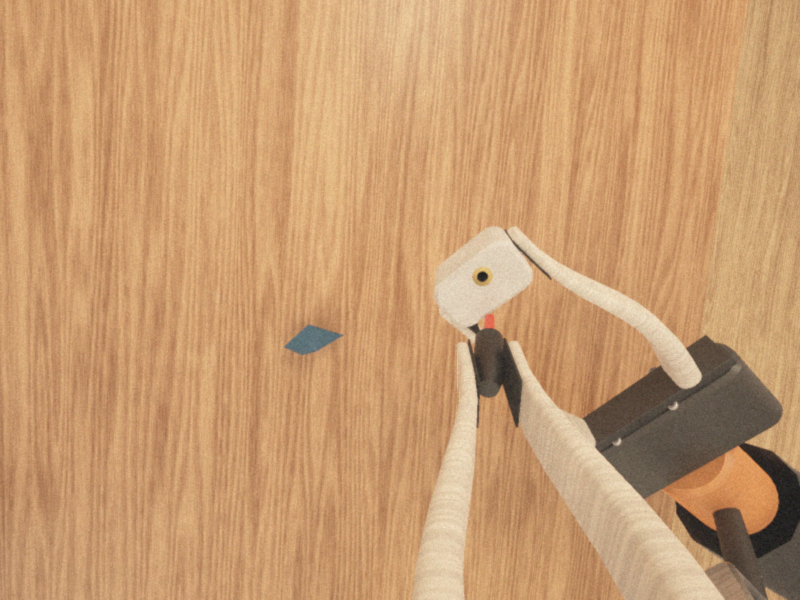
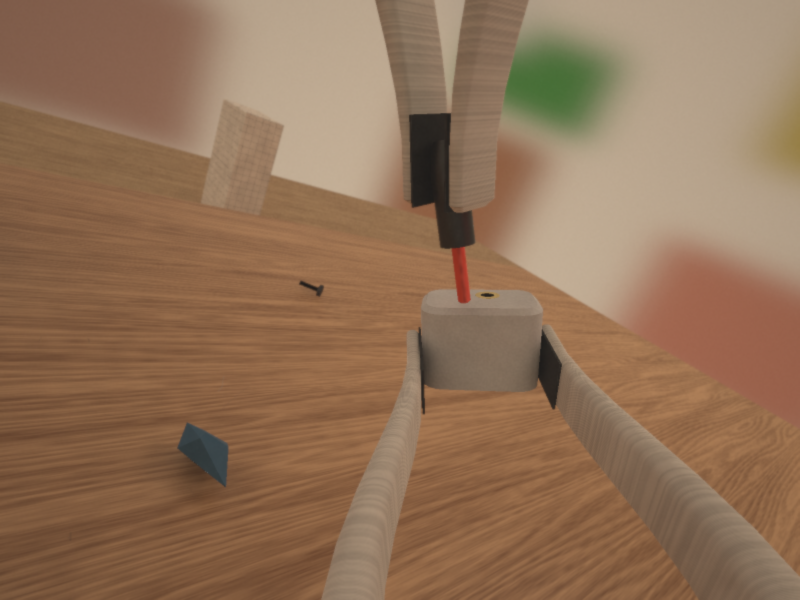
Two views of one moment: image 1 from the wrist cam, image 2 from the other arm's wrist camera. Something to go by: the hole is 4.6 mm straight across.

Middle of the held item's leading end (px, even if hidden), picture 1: [489, 317]
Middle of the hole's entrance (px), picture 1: [482, 276]
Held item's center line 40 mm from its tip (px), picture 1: [488, 374]
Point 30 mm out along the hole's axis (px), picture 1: [490, 304]
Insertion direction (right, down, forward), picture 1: [0.09, -0.37, 0.92]
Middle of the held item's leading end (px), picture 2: [464, 302]
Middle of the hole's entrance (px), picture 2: [487, 295]
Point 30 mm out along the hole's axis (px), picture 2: [490, 205]
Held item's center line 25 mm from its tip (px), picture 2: [454, 221]
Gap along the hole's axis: 2.3 mm
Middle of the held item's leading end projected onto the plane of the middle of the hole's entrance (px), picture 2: [464, 309]
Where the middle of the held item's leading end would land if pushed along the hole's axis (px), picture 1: [489, 315]
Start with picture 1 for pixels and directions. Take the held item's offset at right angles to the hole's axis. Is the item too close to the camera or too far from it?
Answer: Too far
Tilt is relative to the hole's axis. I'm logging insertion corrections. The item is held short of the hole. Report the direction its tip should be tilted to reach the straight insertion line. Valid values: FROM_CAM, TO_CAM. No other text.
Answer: FROM_CAM
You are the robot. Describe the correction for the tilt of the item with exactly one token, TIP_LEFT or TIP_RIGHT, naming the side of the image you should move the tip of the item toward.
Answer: TIP_LEFT
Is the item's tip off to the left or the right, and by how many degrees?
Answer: The right, 7°
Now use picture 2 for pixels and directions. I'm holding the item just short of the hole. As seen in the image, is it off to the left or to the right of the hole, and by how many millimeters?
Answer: To the left, 7.2 mm
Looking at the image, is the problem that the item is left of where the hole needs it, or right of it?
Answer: It's left of it.
